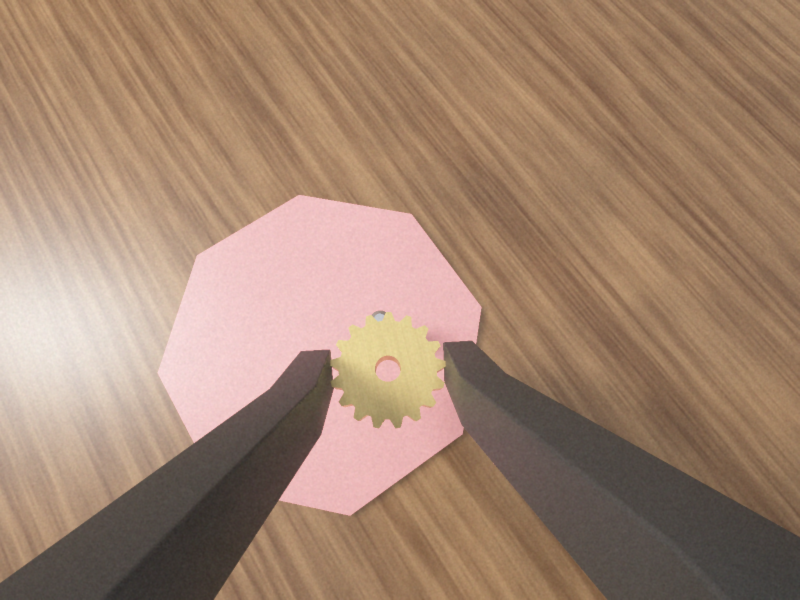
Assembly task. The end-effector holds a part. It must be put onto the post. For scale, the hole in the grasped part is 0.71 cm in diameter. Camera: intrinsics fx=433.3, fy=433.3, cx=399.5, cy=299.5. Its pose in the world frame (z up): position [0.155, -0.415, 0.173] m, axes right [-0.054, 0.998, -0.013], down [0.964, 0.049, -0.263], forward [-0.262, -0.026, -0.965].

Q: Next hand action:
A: Shift the part 4 mm left and 19 mm up in the image. Then push it straight on.
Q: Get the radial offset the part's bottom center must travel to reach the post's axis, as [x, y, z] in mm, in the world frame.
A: [-19.1, -4.6, 0.0]
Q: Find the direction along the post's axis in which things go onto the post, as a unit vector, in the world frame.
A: [0.00, 0.00, -1.00]
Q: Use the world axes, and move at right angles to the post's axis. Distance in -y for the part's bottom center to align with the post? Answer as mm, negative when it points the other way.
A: 5
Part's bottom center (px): (388, 372)
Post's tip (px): (379, 319)
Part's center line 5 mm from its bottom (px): (388, 370)
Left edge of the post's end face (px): (373, 319)
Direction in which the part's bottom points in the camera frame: [-0.02, 0.27, 0.96]
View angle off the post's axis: 13 degrees
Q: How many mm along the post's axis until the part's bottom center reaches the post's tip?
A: Unclear from nearly end-on: roughly 10 to 26 mm. A look from the side would settle it.
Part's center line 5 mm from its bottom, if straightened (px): (387, 370)
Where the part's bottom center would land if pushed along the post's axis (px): (389, 376)
